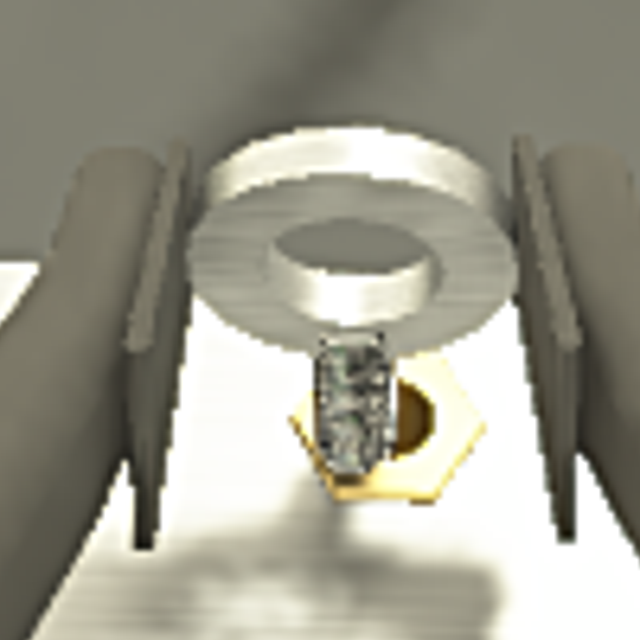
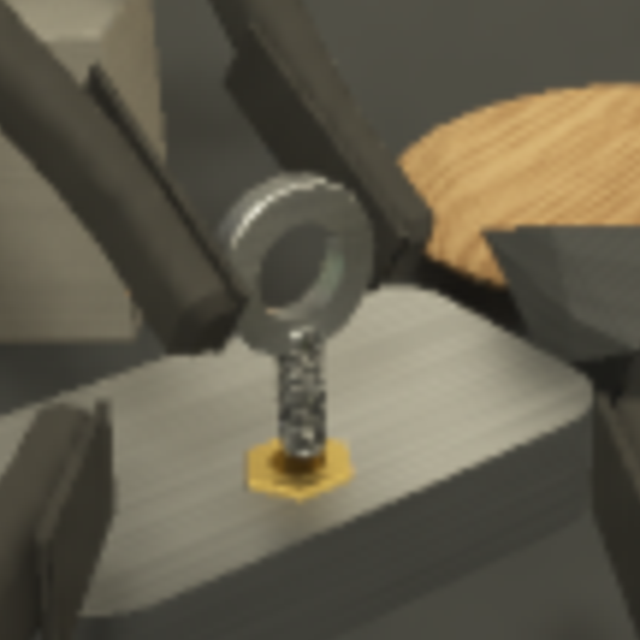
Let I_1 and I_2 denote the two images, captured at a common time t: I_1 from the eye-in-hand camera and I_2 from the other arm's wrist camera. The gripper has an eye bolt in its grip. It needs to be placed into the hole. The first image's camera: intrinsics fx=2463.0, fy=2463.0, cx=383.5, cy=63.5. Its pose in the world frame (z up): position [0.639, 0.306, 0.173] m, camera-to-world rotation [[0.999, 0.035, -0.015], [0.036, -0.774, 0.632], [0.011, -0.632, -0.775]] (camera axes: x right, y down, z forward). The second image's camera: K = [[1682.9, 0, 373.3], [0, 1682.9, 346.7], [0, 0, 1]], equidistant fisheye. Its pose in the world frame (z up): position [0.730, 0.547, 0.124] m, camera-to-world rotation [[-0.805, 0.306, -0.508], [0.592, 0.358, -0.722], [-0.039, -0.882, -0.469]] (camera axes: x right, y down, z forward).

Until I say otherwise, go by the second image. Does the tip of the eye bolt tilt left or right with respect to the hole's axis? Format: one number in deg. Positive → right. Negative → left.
0
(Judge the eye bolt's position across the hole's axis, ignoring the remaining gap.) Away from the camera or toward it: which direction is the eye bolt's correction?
Toward the camera.
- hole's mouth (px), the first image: [388, 418]
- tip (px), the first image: [354, 440]
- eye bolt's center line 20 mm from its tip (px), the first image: [353, 285]
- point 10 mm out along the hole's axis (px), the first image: [389, 343]
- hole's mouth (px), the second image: [297, 460]
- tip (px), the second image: [304, 445]
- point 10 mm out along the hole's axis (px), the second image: [292, 388]
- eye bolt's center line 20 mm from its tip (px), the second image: [294, 299]
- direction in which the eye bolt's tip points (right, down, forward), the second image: [0.03, 0.88, 0.47]
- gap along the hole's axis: 0.2 mm
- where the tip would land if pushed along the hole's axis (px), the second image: [304, 446]
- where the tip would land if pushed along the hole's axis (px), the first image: [354, 442]
